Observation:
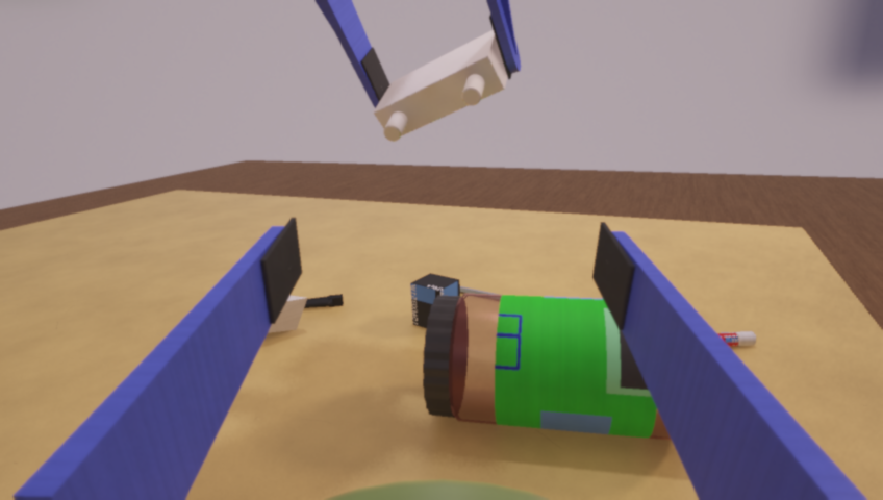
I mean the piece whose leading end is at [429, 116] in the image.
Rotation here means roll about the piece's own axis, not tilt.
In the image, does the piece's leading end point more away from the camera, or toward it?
toward

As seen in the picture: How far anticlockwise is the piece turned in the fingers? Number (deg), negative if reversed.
+9
